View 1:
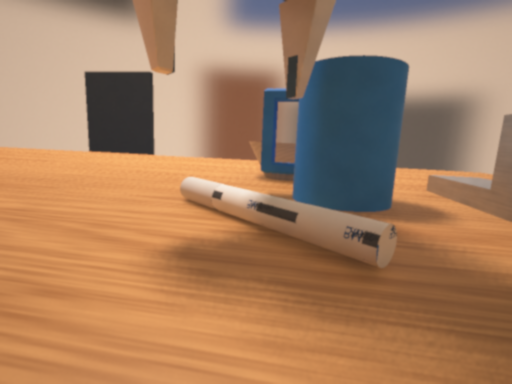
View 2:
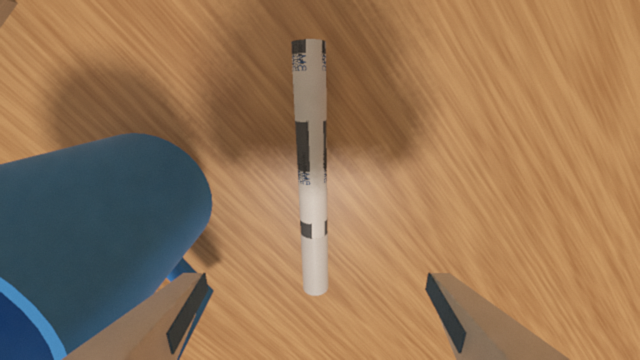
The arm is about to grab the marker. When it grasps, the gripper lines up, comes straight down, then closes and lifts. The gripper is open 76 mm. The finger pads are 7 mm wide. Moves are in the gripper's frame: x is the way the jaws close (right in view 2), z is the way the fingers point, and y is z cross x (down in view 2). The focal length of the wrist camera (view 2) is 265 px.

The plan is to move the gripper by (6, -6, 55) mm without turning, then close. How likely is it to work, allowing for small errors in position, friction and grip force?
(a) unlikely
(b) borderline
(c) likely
a

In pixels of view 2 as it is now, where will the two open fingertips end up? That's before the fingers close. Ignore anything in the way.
(257, 199) and (399, 200)

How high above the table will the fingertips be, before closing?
15 mm

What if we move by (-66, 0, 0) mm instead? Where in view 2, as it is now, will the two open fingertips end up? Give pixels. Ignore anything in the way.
(13, 281) and (235, 281)

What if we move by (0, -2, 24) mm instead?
(228, 237) and (405, 238)
